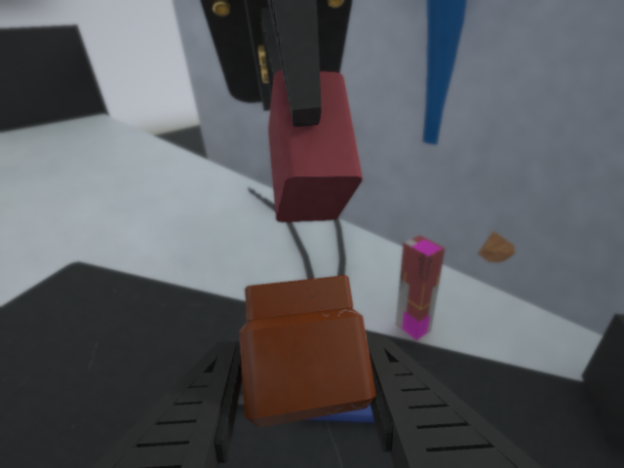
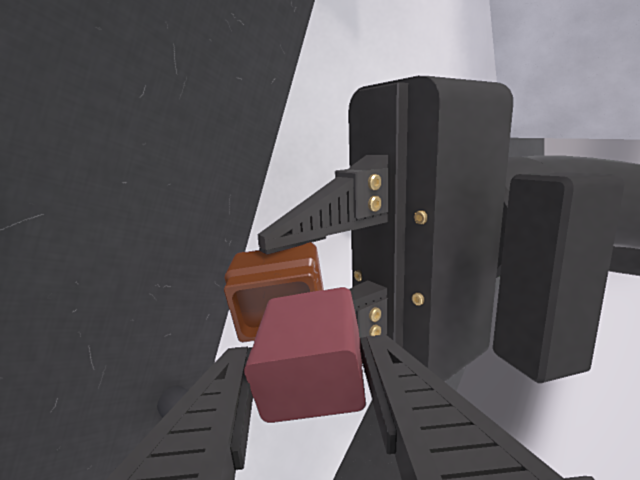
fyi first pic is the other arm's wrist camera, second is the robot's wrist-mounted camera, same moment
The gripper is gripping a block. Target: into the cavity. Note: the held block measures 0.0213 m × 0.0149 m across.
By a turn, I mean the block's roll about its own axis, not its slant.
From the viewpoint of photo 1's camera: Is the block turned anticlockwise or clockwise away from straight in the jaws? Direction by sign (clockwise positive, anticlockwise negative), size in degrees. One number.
+9
